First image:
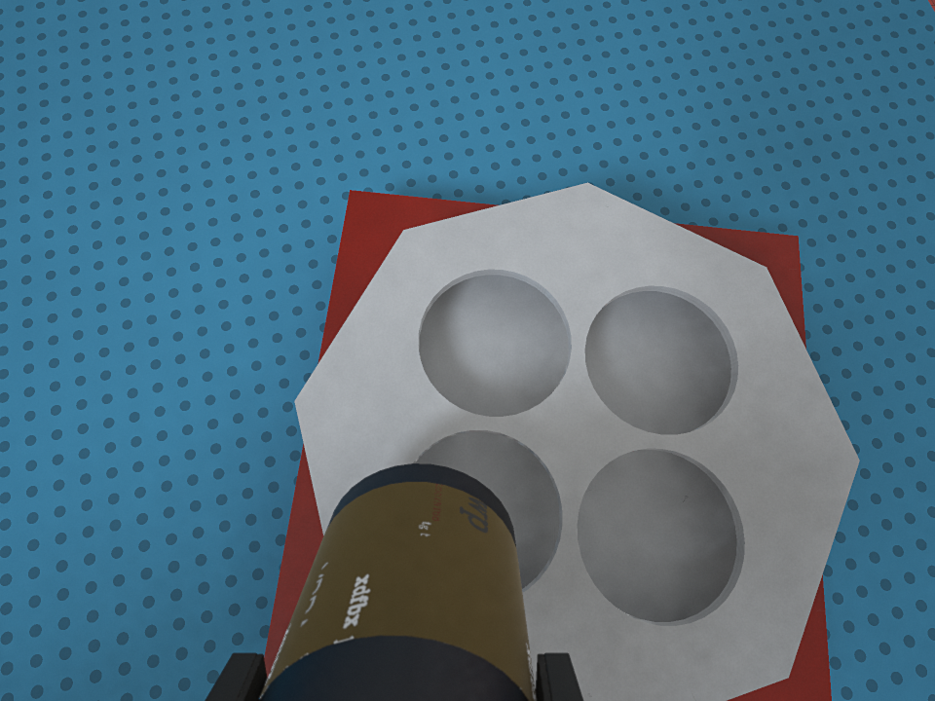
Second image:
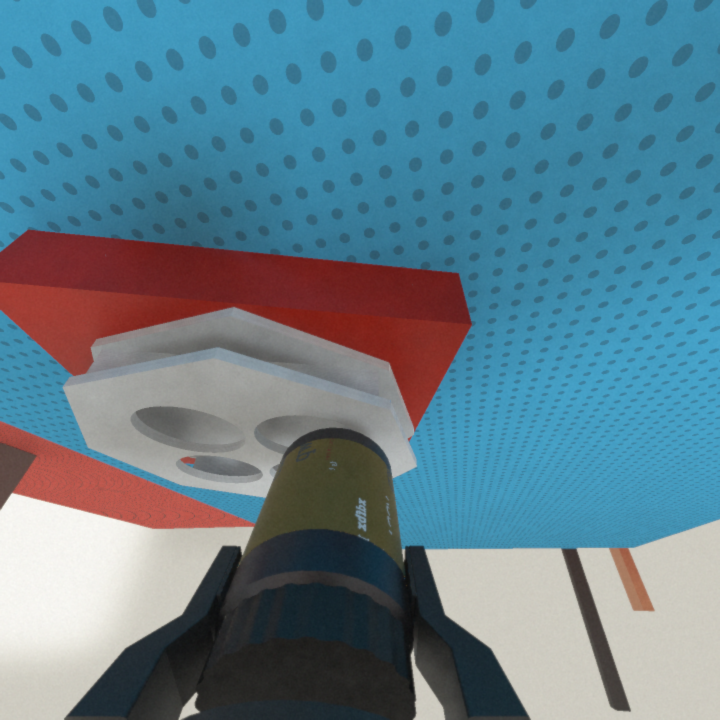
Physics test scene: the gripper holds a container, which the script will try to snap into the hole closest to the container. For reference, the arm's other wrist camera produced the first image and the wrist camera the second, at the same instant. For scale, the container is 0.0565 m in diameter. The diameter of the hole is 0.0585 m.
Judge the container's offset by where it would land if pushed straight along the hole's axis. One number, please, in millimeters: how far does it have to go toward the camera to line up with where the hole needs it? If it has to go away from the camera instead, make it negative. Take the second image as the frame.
-10 mm
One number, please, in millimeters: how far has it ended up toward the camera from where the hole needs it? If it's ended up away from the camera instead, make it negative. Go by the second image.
+10 mm
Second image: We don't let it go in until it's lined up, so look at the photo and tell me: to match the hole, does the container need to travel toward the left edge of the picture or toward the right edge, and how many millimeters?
Toward the left edge, 17 mm
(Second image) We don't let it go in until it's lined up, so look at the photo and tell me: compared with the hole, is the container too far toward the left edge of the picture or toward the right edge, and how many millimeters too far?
Toward the right edge, 17 mm
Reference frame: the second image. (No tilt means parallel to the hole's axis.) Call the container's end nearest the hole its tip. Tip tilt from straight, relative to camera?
34° away from the camera.
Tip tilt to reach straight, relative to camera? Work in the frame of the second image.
34° toward the camera.
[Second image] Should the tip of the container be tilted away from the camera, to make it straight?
No
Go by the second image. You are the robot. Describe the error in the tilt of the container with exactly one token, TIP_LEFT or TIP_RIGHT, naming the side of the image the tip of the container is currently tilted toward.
TIP_RIGHT
